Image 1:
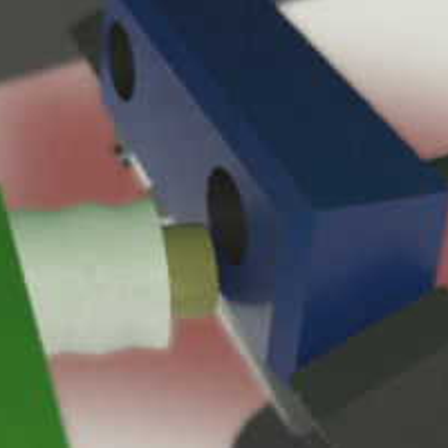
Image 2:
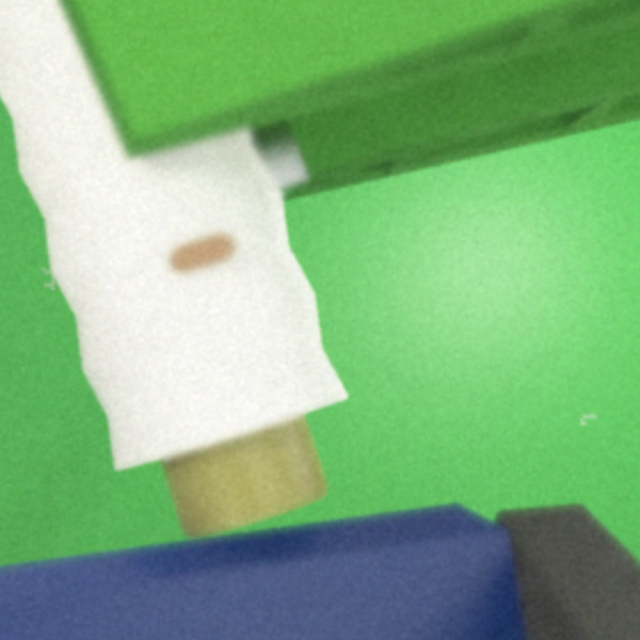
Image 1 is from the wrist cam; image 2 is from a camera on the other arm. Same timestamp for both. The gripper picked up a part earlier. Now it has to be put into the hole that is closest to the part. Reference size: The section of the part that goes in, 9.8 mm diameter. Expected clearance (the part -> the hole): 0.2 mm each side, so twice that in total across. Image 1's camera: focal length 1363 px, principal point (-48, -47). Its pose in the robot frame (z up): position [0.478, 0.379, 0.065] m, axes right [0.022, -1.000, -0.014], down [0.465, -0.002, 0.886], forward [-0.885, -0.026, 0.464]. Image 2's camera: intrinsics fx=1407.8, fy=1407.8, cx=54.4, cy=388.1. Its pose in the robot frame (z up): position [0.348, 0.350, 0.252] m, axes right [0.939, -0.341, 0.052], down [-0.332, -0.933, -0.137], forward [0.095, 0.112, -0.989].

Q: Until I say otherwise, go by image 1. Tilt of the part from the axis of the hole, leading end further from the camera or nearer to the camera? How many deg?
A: Nearer, 10°
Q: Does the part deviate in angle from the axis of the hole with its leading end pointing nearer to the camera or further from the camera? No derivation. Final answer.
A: Nearer
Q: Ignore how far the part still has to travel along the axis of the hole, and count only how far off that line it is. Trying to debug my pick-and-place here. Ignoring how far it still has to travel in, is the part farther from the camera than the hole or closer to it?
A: Farther
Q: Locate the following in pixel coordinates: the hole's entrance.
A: (226, 216)
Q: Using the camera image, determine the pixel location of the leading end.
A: (207, 268)
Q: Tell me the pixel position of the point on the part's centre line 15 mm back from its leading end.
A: (66, 279)
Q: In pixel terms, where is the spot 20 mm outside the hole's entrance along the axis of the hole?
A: (40, 244)
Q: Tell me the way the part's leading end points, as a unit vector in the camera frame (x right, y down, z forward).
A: [1.00, -0.07, 0.03]
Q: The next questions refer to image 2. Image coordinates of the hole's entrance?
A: (248, 531)
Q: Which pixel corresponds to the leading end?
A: (256, 515)
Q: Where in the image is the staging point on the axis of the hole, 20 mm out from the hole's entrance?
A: (206, 254)
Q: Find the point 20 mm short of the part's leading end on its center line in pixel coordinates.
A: (162, 223)
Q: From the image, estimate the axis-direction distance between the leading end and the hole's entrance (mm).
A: 1 mm
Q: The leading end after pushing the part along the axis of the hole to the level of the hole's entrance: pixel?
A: (259, 530)
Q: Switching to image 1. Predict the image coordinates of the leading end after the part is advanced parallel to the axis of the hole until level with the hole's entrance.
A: (216, 267)
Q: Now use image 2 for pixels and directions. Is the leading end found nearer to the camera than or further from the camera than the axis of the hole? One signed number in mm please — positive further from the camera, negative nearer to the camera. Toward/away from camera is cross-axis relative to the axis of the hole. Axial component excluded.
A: -8
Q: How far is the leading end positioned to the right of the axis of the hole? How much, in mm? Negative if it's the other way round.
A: 1
